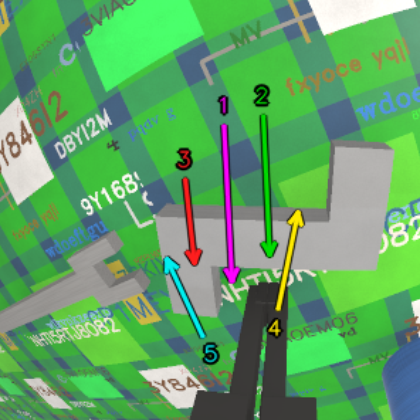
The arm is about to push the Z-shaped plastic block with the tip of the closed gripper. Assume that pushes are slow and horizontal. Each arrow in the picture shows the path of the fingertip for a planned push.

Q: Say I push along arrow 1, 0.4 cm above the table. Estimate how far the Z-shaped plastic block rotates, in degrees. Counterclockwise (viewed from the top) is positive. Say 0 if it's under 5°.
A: 36
